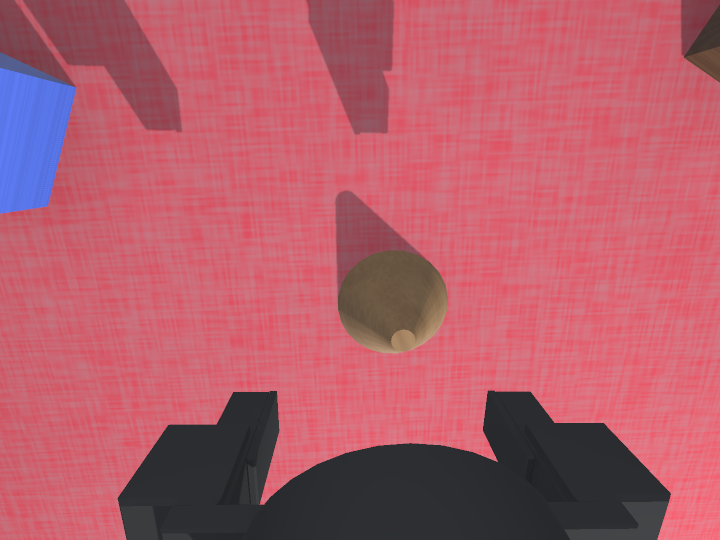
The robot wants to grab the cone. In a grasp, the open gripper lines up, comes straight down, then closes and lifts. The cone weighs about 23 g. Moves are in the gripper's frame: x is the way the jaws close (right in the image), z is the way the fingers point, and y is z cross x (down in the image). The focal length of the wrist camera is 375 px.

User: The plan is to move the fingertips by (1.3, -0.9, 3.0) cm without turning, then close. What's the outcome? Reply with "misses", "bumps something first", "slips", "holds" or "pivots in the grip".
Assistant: misses
